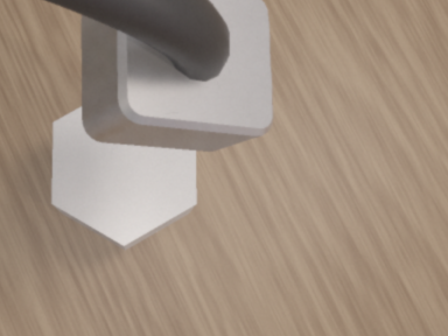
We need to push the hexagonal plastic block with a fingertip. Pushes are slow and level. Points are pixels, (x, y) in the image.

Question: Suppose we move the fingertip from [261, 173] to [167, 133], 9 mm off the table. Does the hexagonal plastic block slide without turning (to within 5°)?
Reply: No.
